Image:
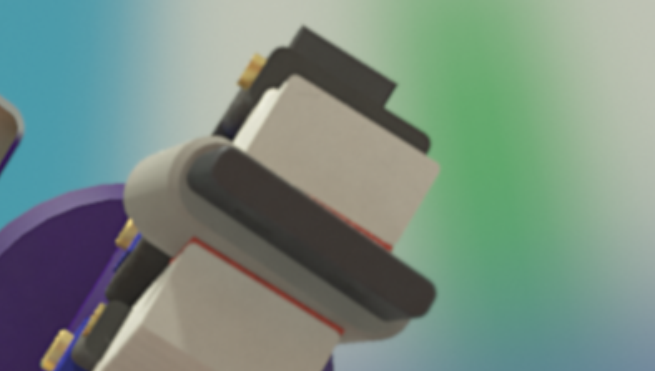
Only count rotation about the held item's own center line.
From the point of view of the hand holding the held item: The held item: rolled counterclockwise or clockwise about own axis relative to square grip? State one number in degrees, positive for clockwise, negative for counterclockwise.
+1
